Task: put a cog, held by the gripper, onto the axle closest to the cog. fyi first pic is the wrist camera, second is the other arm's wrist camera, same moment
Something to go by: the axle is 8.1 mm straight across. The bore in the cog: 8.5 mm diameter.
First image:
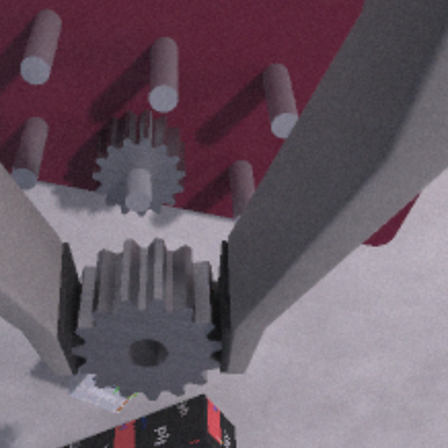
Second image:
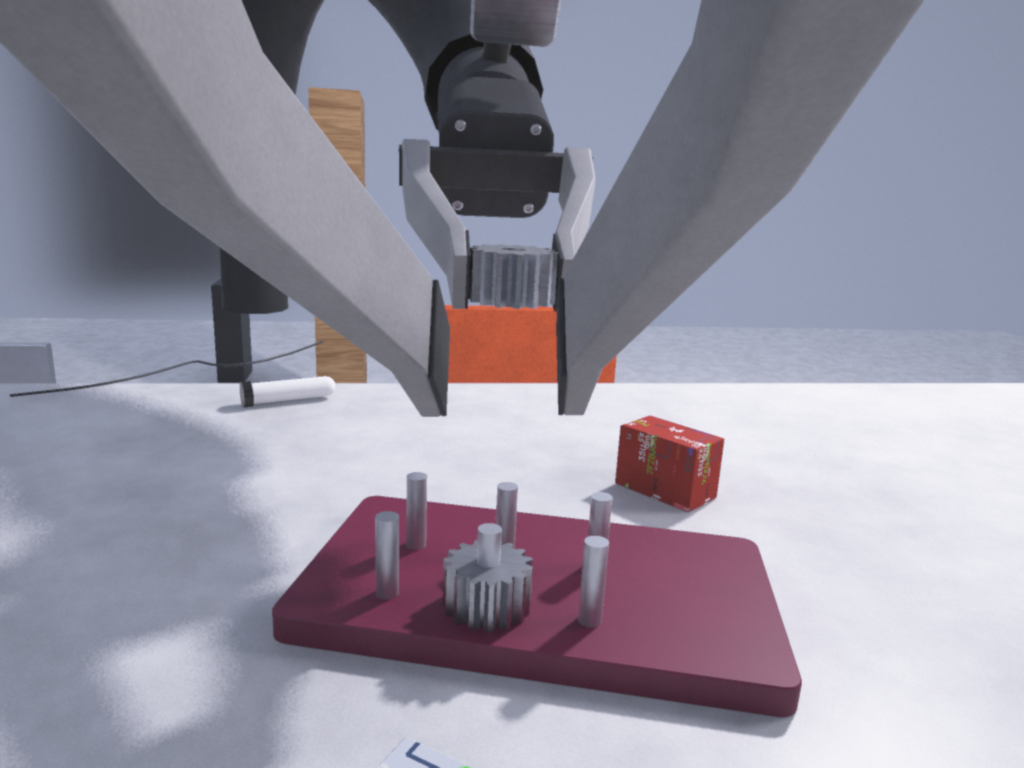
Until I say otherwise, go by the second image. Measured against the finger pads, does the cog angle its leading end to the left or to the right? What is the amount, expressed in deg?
0°
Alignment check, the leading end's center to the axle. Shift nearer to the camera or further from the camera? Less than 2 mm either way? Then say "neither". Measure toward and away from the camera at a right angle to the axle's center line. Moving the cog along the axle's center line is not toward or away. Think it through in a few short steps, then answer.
The second image: leading end at x=511, y=300, axle at x=507, y=486
The first image: leading end at x=149, y=292, axle at x=163, y=99
Let g be the gap along the axis, d the offset away from the second image's camera, and s the offset to the right in the second image
s ≈ -2.0 mm
In the second image it looks 64.5 mm out along the axis: 0.91 g + 0.41 d = 64.5
In the first image it looks 40.0 mm out along the axis: 0.48 g - 0.88 d + 0.05 s = 40.0
Solving: g = 73.4 mm, d = -5.5 mm
=> further
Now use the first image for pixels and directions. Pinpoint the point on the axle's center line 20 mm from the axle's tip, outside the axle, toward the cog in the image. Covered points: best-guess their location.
x=162, y=137
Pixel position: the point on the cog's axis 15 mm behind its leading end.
x=147, y=343
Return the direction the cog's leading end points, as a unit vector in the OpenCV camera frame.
[0.01, -0.74, 0.67]
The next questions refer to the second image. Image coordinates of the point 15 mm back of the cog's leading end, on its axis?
x=513, y=257
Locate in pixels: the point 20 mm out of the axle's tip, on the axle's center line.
x=510, y=437
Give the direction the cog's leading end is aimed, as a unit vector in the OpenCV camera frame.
[-0.05, 0.96, 0.28]
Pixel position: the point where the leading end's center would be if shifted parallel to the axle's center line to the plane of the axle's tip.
x=502, y=492
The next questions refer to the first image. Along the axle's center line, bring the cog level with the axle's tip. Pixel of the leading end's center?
x=155, y=117
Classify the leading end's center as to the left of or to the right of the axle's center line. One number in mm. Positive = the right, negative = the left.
-2.3
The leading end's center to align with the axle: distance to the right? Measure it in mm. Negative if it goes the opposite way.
2.3
